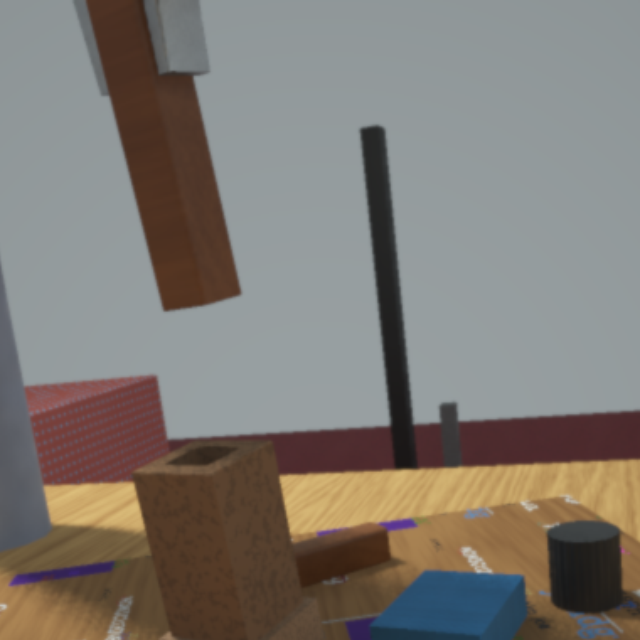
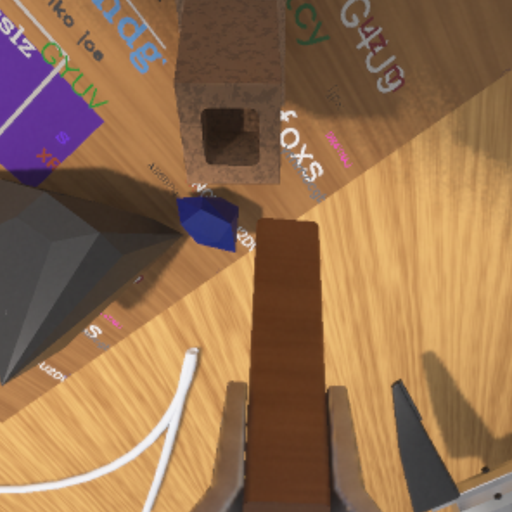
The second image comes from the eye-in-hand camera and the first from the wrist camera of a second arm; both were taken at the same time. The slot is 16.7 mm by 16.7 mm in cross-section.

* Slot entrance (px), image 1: (202, 455)
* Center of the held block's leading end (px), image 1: (202, 303)
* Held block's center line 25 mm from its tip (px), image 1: (179, 204)
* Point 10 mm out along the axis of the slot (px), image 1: (195, 422)
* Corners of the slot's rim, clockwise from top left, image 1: (162, 465), (198, 446), (242, 446), (207, 465)
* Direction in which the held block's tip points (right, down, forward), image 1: [0.20, 0.94, 0.29]
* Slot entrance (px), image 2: (231, 138)
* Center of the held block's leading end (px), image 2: (285, 246)
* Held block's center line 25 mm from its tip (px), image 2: (285, 315)
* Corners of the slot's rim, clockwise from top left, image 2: (199, 108), (258, 108), (260, 165), (205, 165)
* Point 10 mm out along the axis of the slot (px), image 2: (230, 157)
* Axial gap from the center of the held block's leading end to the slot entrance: 43.4 mm
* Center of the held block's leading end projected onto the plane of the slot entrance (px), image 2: (281, 151)
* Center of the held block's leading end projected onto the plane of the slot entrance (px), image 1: (235, 460)
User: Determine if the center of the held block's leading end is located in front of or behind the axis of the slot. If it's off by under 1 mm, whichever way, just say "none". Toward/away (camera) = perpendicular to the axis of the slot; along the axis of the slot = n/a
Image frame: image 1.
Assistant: In front
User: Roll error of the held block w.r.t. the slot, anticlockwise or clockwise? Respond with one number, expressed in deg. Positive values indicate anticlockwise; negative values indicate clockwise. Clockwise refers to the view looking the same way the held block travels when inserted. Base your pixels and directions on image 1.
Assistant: -3
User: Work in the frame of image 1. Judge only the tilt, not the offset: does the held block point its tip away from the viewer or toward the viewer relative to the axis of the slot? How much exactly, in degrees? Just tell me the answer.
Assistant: Toward, 1°
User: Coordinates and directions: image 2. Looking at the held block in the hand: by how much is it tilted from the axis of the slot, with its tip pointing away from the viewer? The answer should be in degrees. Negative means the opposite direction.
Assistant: 0
